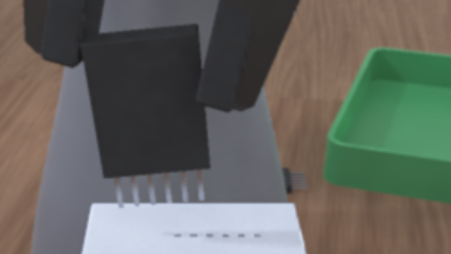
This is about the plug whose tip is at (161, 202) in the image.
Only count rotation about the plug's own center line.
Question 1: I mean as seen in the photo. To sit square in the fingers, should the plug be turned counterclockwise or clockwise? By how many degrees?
clockwise, 15°
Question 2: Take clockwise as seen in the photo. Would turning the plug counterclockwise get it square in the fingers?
no
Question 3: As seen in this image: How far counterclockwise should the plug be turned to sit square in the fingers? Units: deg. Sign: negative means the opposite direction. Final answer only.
-15
